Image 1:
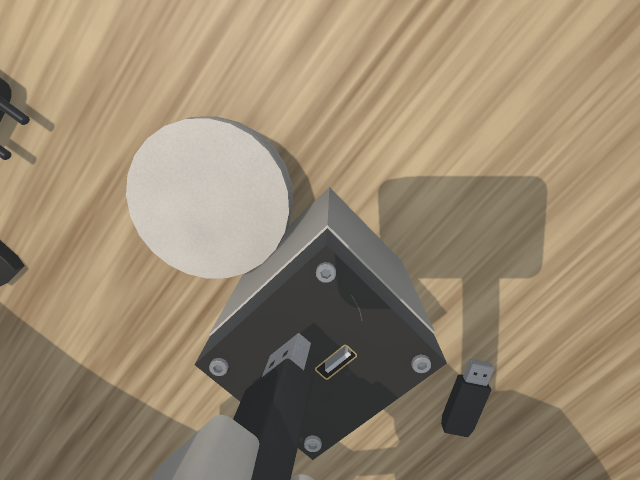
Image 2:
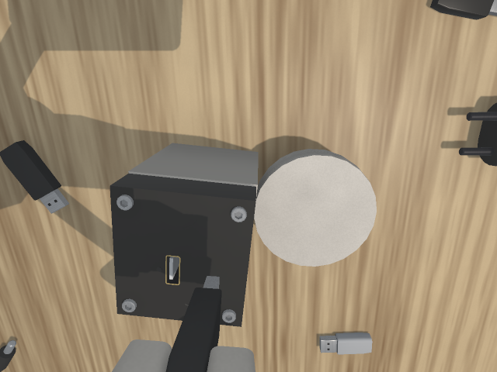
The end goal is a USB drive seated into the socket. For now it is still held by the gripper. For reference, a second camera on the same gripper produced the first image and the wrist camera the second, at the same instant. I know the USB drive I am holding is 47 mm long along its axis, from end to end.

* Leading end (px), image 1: [290, 349]
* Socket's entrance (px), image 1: [335, 362]
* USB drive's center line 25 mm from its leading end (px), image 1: [263, 431]
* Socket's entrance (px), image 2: [172, 270]
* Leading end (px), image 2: [212, 291]
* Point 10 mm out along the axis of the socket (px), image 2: [164, 287]
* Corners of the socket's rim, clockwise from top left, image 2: [166, 256], [179, 257], [178, 284], [166, 283]
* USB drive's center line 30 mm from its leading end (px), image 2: [196, 354]
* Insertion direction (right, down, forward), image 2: [0.03, -0.32, 0.95]
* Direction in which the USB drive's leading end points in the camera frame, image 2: [0.01, -0.16, 0.99]
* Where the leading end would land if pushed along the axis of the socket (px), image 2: [216, 273]
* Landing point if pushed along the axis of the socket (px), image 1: [294, 327]
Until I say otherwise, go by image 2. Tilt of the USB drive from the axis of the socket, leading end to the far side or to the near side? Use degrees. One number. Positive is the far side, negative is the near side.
9
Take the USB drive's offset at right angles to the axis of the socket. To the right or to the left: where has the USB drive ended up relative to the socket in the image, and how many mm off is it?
To the right, 16.3 mm
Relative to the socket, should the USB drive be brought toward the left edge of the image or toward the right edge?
It should be brought toward the left edge.
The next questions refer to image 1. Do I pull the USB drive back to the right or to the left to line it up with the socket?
right
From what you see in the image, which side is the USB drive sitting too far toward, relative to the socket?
The left
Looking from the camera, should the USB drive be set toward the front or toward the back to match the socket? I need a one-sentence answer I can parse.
It should be set toward the back.
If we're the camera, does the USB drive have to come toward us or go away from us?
away from us
